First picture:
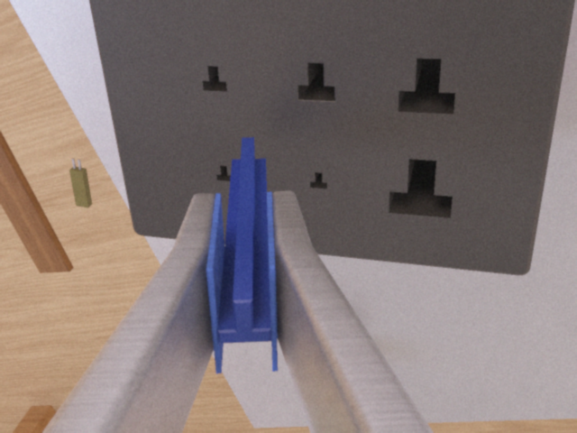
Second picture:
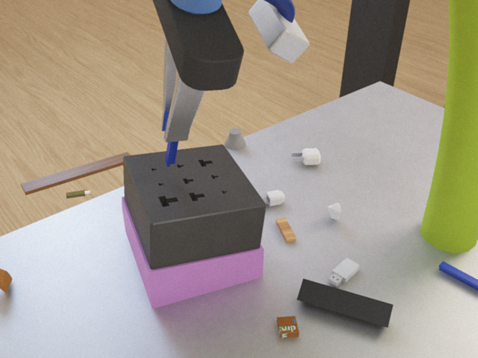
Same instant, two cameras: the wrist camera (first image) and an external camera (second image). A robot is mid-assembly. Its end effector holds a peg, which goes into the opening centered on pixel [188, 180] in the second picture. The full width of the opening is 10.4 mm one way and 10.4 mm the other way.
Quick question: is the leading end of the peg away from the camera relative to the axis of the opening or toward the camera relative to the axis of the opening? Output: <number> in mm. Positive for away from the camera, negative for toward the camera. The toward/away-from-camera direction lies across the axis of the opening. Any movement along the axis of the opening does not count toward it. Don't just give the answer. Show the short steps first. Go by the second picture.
The second picture: tip at [170, 163], opening at [188, 180]
The first picture: tip at [248, 152], opening at [316, 82]
Let g be the gap along the axis, d the offset away from the second picture's camera, and s the offset to the right in the second picture
s ≈ -19.9 mm
In the second picture it looks 17.2 mm out along the axis: 0.83 g + 0.55 d + 0.01 s = 17.2
In the first picture it looks -3.4 mm across the axis (right is positive): -0.95 d - 0.32 s = -3.4
Solving: g = 14.1 mm, d = 10.3 mm
Answer: 10.3

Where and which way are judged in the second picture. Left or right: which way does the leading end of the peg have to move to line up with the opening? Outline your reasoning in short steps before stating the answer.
Tip at [170, 163], opening at [188, 180]
Gap along the axis ≈ 14.0 mm
Pushed straight in, it lands at [170, 174]
Its miss has a component of 18.8 px left
Scale that way ≈ 0.94 px/mm
Offset = 18.8 / 0.94 = 20.0 mm
Answer: Right

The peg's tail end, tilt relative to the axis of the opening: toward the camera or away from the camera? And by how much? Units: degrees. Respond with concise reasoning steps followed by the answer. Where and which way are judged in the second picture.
If it were straight, the peg would be seen about 58° from end-on
It's seen about 41° from end-on
Its tail end leans 58 - 41 = 17° toward the camera, so its tip points away from the camera
Answer: 17° toward

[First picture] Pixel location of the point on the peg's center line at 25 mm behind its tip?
[247, 194]

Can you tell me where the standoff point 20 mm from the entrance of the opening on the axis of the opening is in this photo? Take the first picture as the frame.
[297, 107]

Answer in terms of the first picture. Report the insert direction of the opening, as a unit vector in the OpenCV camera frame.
[0.26, -0.48, 0.84]

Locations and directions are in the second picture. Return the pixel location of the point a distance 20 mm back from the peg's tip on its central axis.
[172, 150]

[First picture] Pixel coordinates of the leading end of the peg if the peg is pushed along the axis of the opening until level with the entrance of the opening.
[263, 133]
